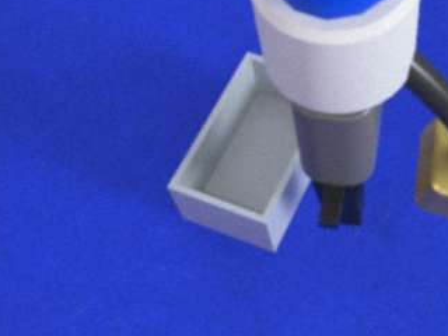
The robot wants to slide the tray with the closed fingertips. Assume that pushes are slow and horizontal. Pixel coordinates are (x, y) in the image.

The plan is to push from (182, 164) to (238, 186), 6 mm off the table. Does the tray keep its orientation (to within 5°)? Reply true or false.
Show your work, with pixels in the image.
In the image, it goes mostly right.
The center of mass is at (261, 153). Projected to the push's height, it's at (263, 161).
The push's line passes below the center of mass.
Pushing right, below the center of mass, turns it counterclockwise.
Answer: false
